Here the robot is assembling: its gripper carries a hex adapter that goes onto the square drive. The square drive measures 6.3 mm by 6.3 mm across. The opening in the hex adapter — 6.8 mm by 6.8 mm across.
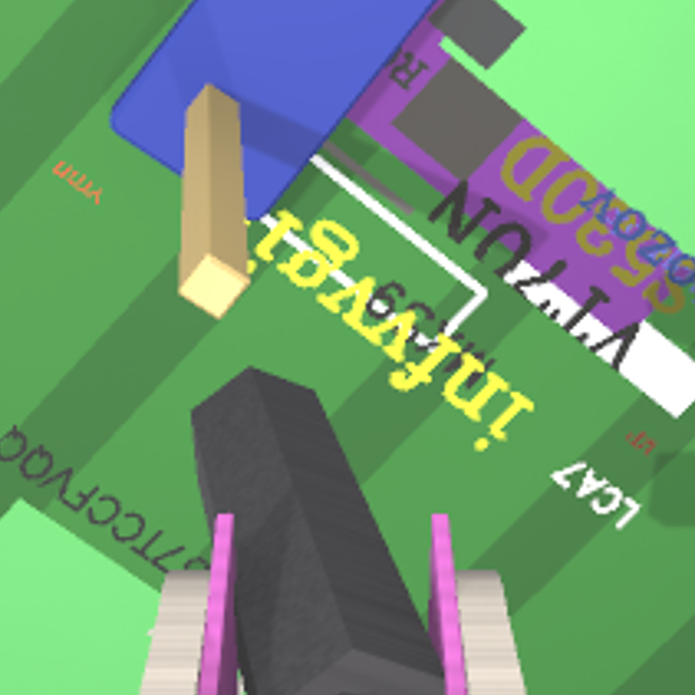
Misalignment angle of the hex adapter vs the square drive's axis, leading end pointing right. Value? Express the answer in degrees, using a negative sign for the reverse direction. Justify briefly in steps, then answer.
Leading end at (256, 433)
30 mm back along its center line: (308, 591)
If it were straight, that would be at (268, 644)
The difference has a component of 42.0 px right
At about 12.49 px/mm, that's 42.0 / 12.49 = 3.4 mm
Its back end leans asin(3.4 / 30) = 7° that way, so its leading end points left
Final answer: -7

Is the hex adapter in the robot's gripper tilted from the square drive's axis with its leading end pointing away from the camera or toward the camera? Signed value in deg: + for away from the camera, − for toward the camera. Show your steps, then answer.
Leading end at (256, 433)
30 mm back along its center line: (308, 591)
If it were straight, that would be at (268, 644)
The difference has a component of 45.8 px toward the camera
At about 10.57 px/mm, that's 45.8 / 10.57 = 4.3 mm
Its back end leans asin(4.3 / 30) = 8° that way, so its leading end points away from the camera
Final answer: +8

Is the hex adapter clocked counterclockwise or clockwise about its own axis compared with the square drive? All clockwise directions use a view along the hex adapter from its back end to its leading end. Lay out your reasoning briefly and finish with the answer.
Across its leading end, its midline runs from (194, 410) to (316, 455)
Matched to the square drive, that would run from (200, 399) to (310, 467)
So it's rolled about 11° counterclockwise
Final answer: Counterclockwise

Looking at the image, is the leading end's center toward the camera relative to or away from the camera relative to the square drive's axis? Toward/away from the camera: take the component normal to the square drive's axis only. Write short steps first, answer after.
Leading end at (256, 433), square drive at (214, 289)
Gap along the axis ≈ 28.8 mm
Pushed straight on, it lands at (248, 298)
Its miss has a component of 10.6 px away from the camera
Scale that way ≈ 7.58 px/mm
Offset = 10.6 / 7.58 = 1.4 mm
Final answer: Away
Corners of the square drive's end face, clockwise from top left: (209, 260), (245, 284), (219, 317), (183, 294)
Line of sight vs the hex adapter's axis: 25°
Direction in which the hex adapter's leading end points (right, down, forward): [-0.19, -0.12, 0.97]
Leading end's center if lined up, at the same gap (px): (215, 423)
